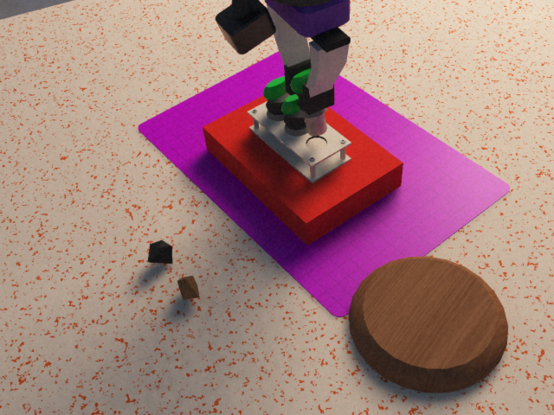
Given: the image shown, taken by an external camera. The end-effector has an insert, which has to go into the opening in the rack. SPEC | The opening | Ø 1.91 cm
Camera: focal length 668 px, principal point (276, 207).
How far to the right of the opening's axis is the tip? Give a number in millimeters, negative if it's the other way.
1.4
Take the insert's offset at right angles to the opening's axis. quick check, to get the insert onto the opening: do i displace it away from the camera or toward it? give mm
away from the camera, 2.5 mm
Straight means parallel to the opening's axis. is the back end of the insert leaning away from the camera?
yes
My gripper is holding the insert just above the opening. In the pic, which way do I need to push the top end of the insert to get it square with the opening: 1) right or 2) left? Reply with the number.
1
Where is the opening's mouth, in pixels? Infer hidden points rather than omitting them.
(316, 142)
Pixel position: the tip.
(317, 132)
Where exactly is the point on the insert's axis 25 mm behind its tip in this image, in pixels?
(312, 107)
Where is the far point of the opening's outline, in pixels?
(316, 135)
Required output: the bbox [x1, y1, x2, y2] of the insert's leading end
[309, 128, 326, 136]
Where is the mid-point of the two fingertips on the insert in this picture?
(309, 97)
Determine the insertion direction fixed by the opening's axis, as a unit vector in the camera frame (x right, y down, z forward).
[0.07, 0.67, 0.74]
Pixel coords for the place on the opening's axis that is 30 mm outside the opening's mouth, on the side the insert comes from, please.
(315, 118)
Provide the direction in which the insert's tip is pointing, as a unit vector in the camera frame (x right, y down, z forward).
[0.23, 0.83, 0.50]
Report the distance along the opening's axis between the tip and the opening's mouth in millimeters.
15.3 mm
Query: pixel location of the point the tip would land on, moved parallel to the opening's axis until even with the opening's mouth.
(318, 144)
